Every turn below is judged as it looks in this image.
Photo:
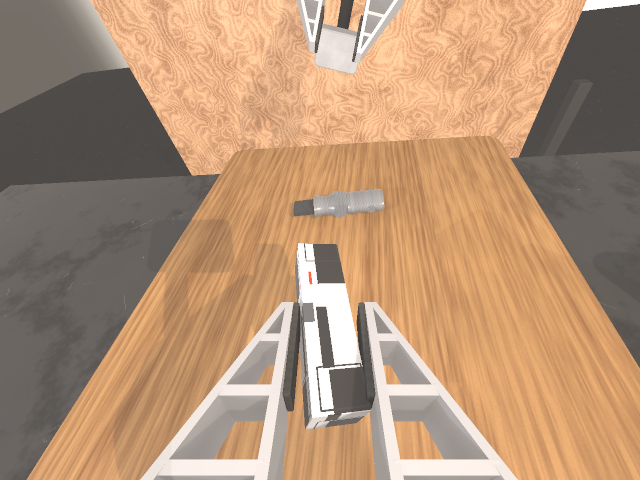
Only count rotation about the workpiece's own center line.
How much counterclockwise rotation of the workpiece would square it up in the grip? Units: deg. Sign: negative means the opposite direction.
10
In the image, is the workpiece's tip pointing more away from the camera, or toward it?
Away
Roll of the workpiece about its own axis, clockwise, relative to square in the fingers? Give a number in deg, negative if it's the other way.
10
